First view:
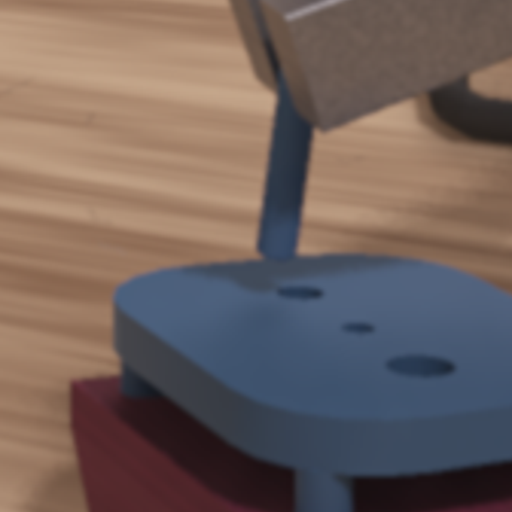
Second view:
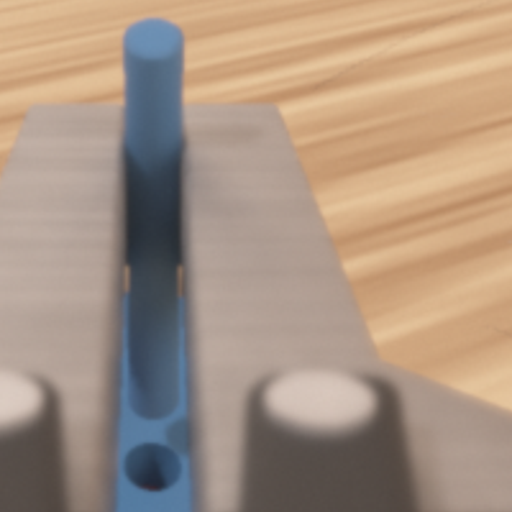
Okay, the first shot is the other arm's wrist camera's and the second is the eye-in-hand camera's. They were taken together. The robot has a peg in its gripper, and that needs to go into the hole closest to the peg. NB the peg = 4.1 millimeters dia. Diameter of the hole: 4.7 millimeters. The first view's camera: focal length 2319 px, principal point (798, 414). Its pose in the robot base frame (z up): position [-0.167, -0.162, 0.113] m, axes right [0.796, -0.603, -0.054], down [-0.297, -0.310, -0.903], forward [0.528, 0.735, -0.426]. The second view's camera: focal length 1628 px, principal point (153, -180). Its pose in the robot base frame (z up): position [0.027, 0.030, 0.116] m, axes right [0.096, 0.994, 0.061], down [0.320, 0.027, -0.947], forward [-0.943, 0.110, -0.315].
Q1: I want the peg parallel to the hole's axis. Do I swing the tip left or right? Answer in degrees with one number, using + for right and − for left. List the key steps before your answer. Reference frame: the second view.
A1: Tip at (153, 400)
30 mm back along its center line: (153, 129)
If it were straight, that would be at (186, 106)
The difference has a component of 29.7 px left
At about 14.2 px/mm, that's 29.7 / 14.2 = 2.1 mm
Its back end leans asin(2.1 / 30) = 4° that way, so its tip points right
So: -4
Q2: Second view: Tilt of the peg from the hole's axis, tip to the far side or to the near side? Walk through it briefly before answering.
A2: If it were straight, the peg would be seen about 41° from end-on
It's seen about 36° from end-on
Its back end leans 41 - 36 = 5° to the near side, so its tip points to the far side
So: far side
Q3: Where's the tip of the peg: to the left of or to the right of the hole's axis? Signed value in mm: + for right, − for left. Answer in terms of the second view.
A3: -0.5
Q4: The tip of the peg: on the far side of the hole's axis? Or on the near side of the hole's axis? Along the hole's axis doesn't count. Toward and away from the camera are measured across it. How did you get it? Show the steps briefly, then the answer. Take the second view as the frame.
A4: The second view: tip at (153, 400), hole at (152, 466)
The first view: tip at (275, 254), hole at (300, 292)
Let g be the gap along the axis, d the offset away from the second view's camera, and s the offset to the right in the second view
s ≈ -0.5 mm
In the second view it looks 4.9 mm out along the axis: 0.63 g + 0.77 d = 4.9
In the first view it looks 3.8 mm out along the axis: 0.96 g - 0.08 d + 0.27 s = 3.8
Solving: g = 4.3 mm, d = 2.8 mm
So: far side
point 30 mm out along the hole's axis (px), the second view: (185, 180)
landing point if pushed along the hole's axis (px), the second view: (149, 437)
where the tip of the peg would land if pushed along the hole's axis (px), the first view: (274, 295)
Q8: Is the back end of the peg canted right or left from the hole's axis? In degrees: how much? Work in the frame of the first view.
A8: right, 6°
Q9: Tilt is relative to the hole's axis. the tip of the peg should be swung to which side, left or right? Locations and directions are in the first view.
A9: right
